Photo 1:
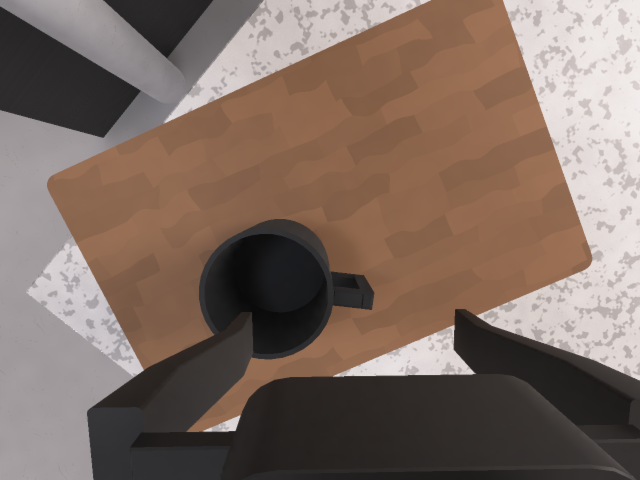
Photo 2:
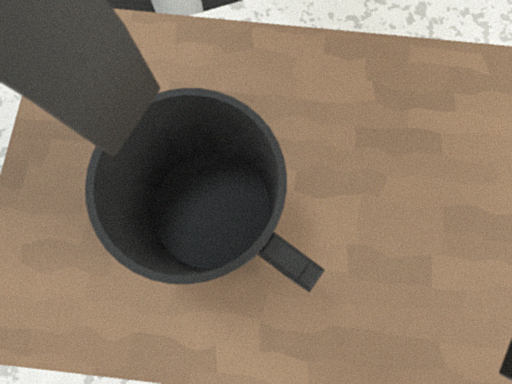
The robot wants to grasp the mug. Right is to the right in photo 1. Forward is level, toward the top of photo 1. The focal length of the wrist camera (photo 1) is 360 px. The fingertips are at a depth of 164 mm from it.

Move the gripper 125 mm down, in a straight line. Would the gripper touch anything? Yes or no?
No

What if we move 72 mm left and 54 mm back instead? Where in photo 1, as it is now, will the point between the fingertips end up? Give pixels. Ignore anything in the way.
[200, 442]

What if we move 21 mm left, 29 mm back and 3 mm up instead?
[308, 395]

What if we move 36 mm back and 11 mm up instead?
[355, 418]

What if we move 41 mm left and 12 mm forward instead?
[262, 306]
